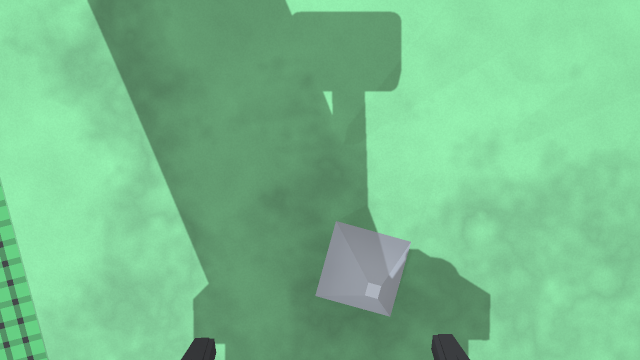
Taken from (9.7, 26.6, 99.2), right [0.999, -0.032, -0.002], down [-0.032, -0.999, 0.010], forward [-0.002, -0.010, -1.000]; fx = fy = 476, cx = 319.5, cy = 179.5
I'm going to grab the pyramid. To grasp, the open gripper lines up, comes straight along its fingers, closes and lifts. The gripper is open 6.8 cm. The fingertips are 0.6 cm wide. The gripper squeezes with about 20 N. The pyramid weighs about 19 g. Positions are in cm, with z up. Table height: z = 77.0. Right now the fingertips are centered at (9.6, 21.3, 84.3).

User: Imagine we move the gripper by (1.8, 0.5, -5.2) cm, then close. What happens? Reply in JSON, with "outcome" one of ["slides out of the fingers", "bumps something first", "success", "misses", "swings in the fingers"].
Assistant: {"outcome": "success"}
